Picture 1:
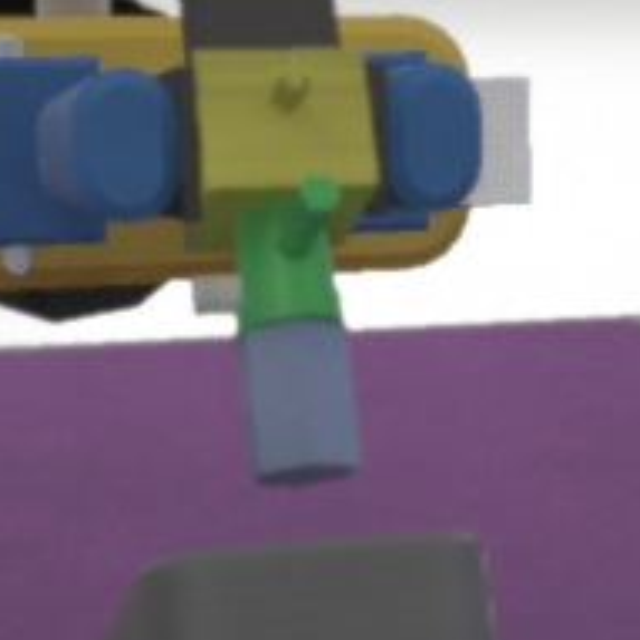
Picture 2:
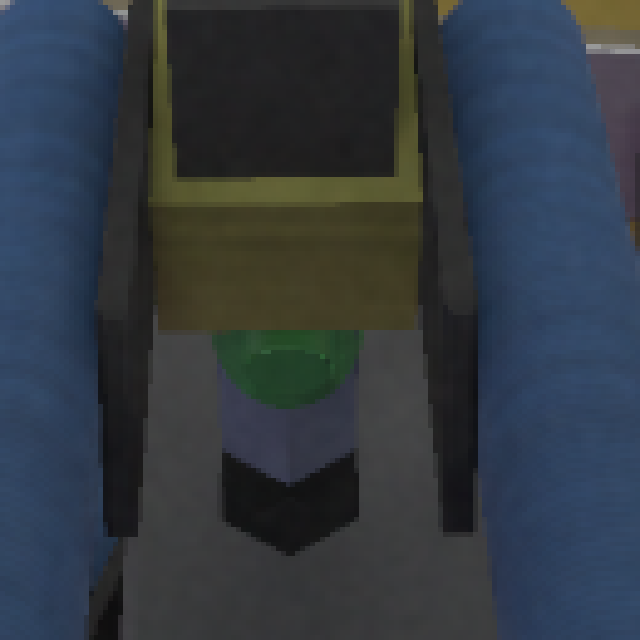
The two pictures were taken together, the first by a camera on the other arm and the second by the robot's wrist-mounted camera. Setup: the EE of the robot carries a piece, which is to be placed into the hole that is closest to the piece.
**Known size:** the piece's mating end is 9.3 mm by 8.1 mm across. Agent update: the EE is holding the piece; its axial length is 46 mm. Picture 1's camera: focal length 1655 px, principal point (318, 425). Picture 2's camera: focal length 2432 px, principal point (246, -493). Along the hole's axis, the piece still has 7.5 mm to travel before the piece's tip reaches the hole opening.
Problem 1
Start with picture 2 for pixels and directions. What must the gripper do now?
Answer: It's lined up and straight, so push it straight in.
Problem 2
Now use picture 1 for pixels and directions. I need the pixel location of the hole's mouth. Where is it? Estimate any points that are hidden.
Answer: (316, 570)
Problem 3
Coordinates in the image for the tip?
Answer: (306, 475)
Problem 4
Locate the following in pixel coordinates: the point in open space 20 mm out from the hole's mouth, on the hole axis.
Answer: (289, 323)
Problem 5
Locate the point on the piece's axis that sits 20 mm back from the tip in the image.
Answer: (279, 234)
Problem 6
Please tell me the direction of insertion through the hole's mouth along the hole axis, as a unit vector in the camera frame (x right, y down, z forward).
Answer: [0.11, 0.97, -0.22]
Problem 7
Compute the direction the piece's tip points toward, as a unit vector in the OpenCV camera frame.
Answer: [0.11, 0.97, -0.22]
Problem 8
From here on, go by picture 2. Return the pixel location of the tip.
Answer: (288, 416)
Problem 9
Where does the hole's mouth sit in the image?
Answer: (289, 479)
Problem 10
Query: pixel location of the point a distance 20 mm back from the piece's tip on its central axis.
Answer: (285, 224)
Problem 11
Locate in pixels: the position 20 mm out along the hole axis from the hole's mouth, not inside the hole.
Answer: (286, 301)
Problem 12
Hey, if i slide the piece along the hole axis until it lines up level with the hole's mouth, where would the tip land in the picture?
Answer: (289, 479)
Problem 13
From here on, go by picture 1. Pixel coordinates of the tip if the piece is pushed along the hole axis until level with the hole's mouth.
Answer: (316, 570)
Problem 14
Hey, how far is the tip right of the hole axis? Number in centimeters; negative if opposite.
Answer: 0.00
